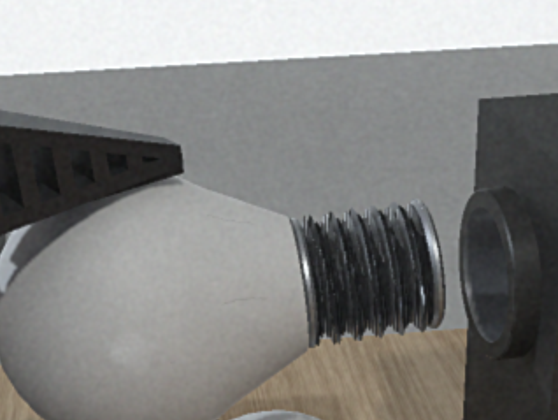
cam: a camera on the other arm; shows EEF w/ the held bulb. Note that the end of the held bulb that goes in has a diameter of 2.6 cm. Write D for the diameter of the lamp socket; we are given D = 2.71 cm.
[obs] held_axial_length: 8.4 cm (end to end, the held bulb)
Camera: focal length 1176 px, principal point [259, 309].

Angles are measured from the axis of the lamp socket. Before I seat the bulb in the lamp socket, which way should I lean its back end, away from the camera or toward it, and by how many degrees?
Toward the camera, by 4 degrees.
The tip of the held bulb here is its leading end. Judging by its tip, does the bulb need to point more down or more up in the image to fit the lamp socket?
down
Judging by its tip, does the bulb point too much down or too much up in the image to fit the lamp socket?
up
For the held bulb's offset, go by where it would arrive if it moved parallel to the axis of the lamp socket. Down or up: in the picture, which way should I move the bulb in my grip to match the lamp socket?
down
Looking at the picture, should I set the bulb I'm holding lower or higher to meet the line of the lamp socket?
lower
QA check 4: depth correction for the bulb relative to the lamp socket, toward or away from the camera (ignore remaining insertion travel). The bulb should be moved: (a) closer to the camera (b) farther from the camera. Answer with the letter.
b
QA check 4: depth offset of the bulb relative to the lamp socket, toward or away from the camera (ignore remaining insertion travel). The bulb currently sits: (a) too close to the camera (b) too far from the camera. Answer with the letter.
a
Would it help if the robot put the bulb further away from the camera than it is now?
Yes
